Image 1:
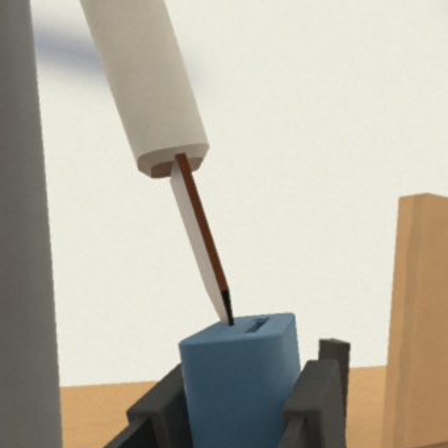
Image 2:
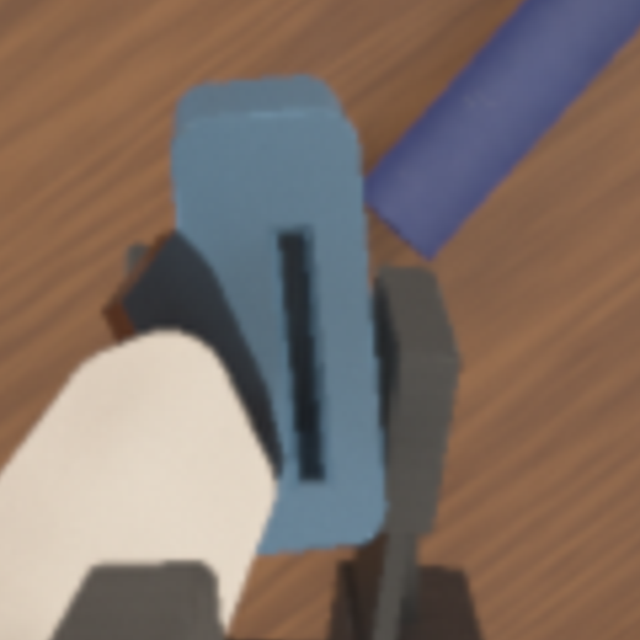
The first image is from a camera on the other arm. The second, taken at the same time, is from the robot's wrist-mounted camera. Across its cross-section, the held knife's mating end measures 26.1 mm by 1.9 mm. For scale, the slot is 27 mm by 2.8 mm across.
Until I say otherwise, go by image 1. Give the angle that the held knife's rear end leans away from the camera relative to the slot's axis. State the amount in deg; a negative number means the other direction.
-1
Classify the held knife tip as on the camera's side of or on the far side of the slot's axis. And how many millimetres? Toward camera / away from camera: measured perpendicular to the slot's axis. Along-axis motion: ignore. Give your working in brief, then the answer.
Image 1: tip at (227, 323), slot at (254, 324)
Image 2: tip at (235, 327), slot at (302, 362)
Let g be the gap along the axis, d the offset away from image 1's camera, and s the offset to the right in image 1
s ≈ -5.7 mm
In image 1 it looks 0.8 mm out along the axis: 0.99 g + 0.1 d = 0.8
In image 2 it looks -4.8 mm out along the axis: 0.24 g - 0.97 d - 0.07 s = -4.8
Solving: g = 0.3 mm, d = 5.4 mm
=> 5.4 mm to the far side
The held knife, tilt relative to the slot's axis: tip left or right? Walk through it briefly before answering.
Tip at (227, 323)
50 mm back along its center line: (151, 90)
If it were straight, that would be at (196, 88)
The difference has a component of 45.8 px left
At about 5.11 px/mm, that's 45.8 / 5.11 = 9.0 mm
Its rear end leans asin(9.0 / 50) = 10° that way, so its tip points right
=> right
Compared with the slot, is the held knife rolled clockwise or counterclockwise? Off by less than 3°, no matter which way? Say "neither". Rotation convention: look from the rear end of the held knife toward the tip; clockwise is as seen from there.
counterclockwise
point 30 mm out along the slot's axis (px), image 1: (236, 183)
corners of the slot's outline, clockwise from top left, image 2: (277, 235), (304, 232), (326, 483), (299, 486)
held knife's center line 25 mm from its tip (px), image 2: (194, 404)
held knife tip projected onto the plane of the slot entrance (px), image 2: (235, 327)
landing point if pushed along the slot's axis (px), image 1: (227, 325)
